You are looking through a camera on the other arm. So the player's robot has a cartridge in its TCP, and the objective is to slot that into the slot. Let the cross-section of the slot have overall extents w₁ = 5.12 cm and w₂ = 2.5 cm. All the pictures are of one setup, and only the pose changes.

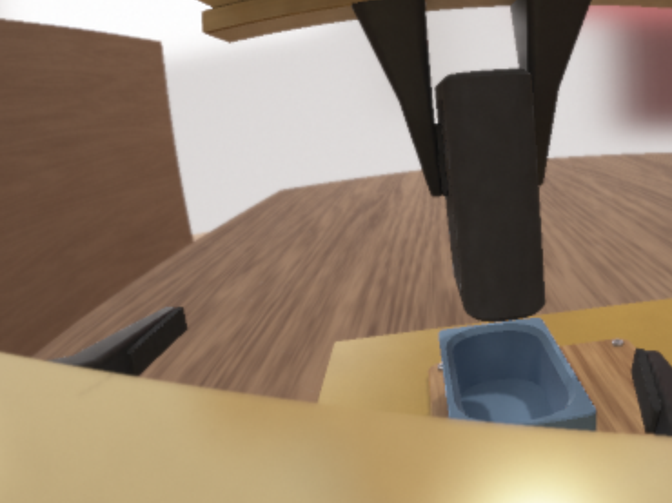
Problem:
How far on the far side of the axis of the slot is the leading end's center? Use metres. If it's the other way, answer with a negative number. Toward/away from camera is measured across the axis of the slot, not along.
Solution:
0.0106
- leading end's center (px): [495, 290]
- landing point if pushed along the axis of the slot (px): [500, 347]

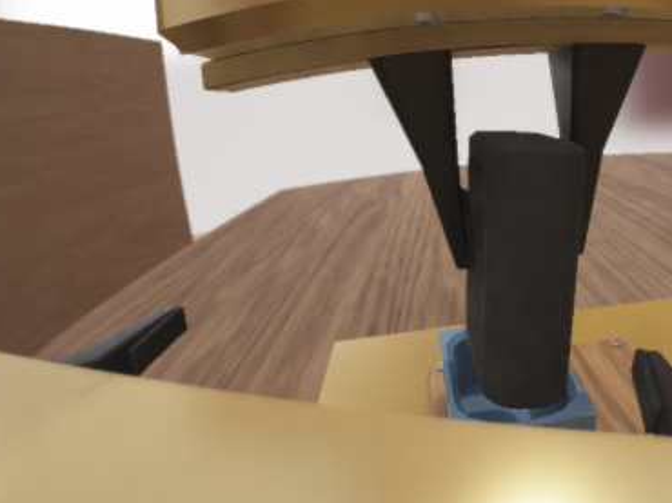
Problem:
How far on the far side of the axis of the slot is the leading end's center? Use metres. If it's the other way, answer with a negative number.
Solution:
-0.0033
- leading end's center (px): [511, 363]
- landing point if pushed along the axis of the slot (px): [511, 370]

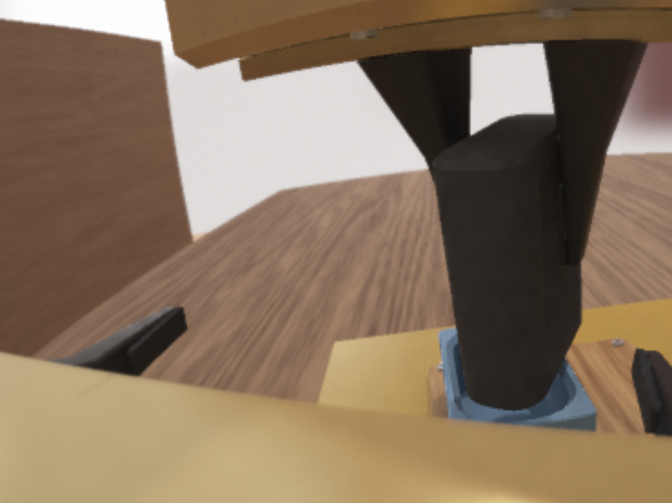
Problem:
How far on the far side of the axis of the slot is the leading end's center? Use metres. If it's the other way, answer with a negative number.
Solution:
-0.0024
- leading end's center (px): [528, 354]
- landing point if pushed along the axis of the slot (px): [529, 367]

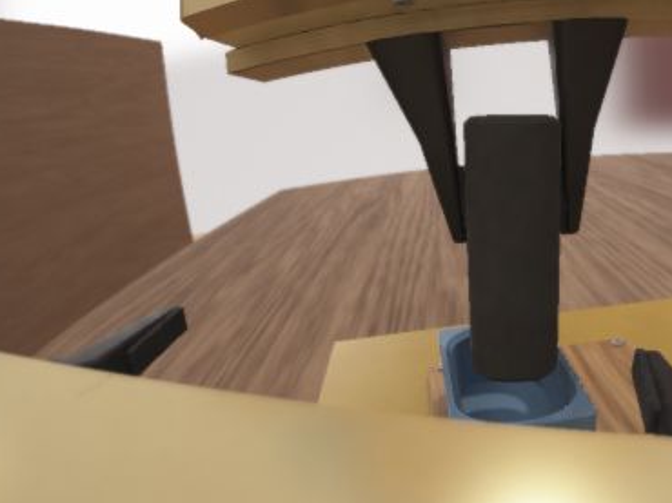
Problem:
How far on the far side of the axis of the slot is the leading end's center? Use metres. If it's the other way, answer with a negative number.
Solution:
-0.0006
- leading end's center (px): [514, 341]
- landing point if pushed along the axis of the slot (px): [515, 364]

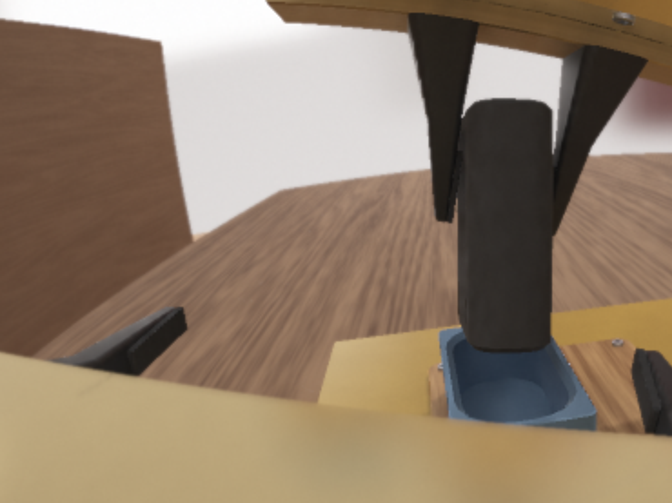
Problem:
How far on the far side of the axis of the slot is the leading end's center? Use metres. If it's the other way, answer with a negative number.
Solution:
0.0036
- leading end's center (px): [499, 333]
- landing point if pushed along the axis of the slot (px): [502, 358]

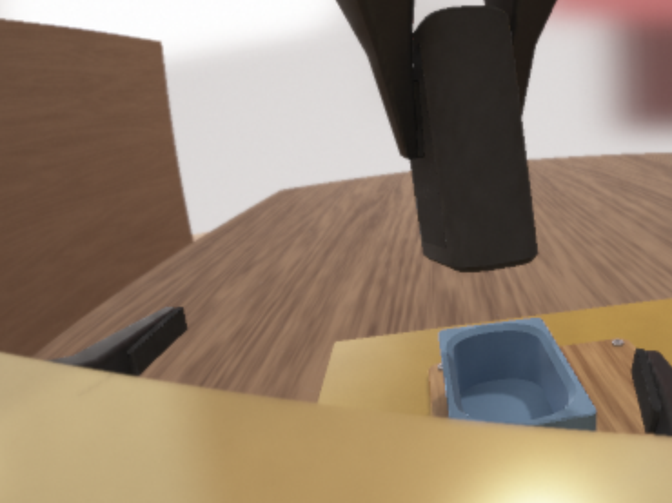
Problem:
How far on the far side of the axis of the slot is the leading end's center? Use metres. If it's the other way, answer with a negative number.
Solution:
0.0022
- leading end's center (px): [475, 259]
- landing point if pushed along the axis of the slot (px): [485, 362]

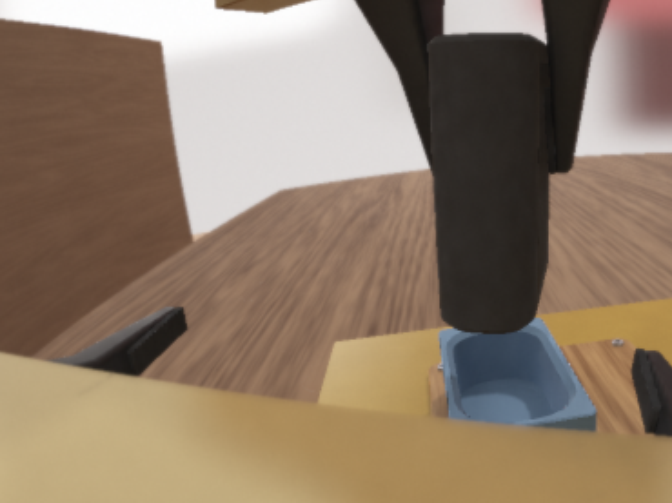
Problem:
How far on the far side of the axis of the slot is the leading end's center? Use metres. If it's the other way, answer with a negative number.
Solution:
-0.0082
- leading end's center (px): [499, 290]
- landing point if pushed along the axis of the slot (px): [507, 379]
